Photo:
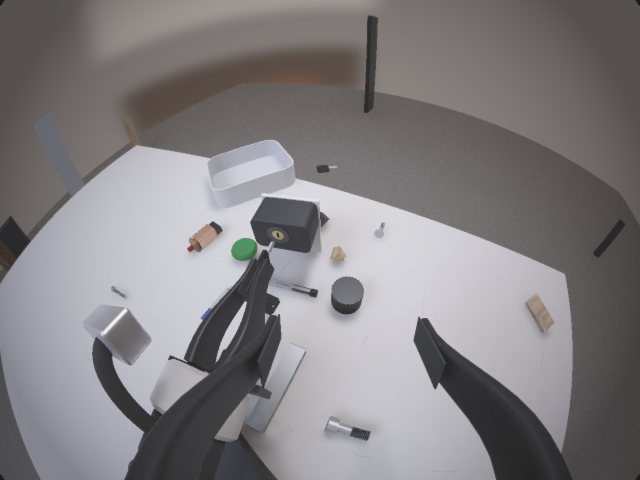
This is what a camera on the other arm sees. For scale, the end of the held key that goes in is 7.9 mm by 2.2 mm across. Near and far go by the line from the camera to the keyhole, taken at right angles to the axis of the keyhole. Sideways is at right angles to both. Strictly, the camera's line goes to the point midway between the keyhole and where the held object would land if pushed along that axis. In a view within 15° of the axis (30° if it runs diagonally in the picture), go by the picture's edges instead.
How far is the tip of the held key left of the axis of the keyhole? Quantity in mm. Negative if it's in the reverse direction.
1
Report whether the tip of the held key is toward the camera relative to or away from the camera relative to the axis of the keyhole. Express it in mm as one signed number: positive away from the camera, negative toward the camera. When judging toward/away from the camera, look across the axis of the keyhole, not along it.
3
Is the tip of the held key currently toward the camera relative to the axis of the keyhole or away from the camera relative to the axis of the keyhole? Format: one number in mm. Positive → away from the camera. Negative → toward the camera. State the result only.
3
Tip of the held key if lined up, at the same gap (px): [275, 241]
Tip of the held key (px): [273, 242]
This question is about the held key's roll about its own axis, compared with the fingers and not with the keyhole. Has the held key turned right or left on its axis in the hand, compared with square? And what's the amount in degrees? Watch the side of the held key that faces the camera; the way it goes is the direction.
Unclear from this view: somewhere between 22.0° left and 33.0° right. A closer look or another angle would help.
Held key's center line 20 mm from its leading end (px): [266, 256]
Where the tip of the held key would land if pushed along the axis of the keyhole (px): [276, 236]
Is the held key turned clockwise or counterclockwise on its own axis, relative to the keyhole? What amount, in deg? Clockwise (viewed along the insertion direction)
Can't tell exactly from this view: probably between 9.0° clockwise and 46.0° counterclockwise. A closer look or another angle would help.
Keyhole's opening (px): [277, 235]
